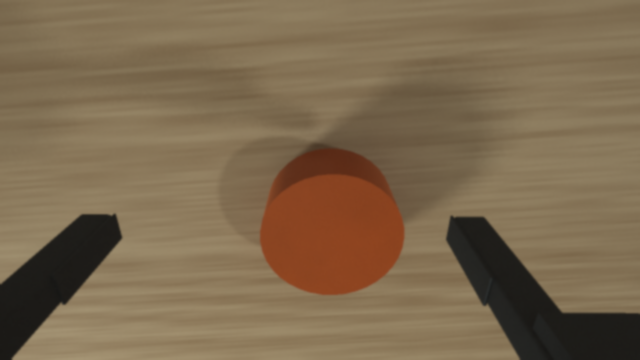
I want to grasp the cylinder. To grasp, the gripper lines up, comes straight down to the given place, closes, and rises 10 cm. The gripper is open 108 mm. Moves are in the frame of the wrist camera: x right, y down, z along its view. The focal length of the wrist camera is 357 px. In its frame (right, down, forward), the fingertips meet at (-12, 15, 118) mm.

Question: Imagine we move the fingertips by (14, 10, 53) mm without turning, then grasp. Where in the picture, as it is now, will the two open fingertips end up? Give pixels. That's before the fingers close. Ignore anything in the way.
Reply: (212, 233) and (438, 234)

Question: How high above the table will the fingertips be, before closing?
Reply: 29 mm

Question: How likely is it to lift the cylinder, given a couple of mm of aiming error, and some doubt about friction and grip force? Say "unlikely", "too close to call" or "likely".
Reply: likely

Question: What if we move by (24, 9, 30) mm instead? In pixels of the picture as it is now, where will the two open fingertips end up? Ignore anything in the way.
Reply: (220, 237) and (480, 238)

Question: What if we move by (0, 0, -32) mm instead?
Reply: (45, 242) and (494, 245)

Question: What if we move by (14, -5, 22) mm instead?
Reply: (187, 204) and (462, 206)

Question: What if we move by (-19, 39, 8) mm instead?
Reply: (77, 335) and (385, 336)

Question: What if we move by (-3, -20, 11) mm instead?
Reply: (130, 165) and (429, 167)

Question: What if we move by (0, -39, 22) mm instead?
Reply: (151, 117) and (427, 120)
